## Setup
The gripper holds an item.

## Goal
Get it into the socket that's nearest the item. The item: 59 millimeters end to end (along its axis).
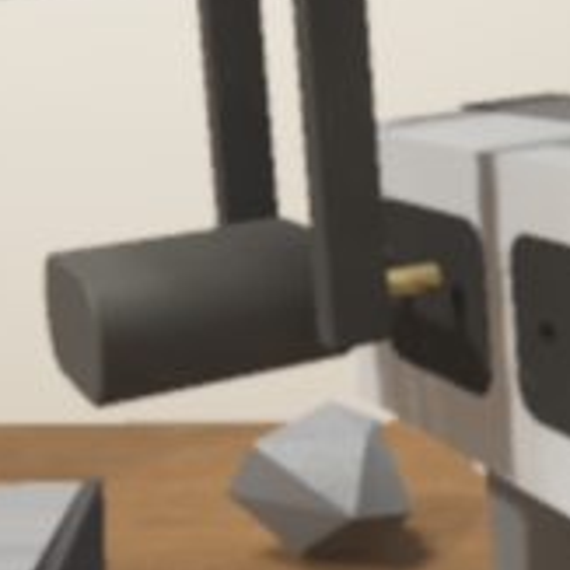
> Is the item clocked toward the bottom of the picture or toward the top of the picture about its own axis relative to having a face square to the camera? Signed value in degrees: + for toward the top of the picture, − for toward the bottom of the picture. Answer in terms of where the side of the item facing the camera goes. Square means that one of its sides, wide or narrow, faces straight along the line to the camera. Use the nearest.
-14.1
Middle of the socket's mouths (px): [431, 292]
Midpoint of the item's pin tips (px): [411, 266]
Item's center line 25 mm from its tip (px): [278, 290]
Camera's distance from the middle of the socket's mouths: 23.9 cm
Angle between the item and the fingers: 89.4 degrees
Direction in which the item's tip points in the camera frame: [0.86, -0.10, 0.50]
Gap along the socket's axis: 3.5 mm
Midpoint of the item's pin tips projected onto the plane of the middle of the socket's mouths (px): [429, 262]
